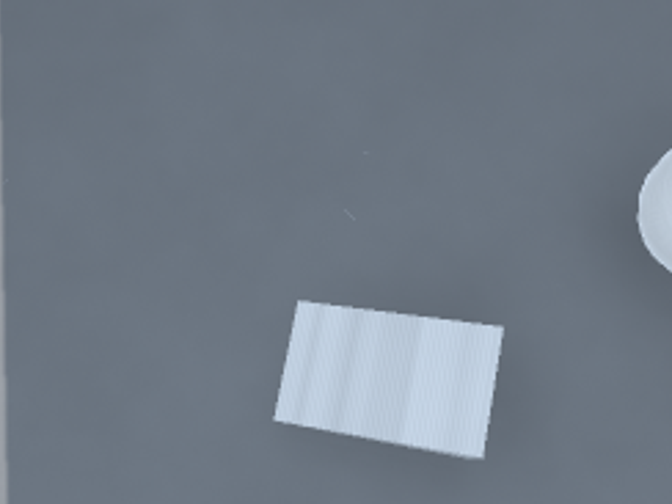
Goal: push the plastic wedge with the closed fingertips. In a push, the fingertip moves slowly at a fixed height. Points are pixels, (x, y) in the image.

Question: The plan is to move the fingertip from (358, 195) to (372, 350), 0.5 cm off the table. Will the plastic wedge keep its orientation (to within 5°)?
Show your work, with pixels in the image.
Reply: In the image, it goes mostly down.
The center of mass is at (410, 381).
The push's line passes left of the center of mass.
Pushing down, left of the center of mass, turns it counterclockwise.
Answer: No
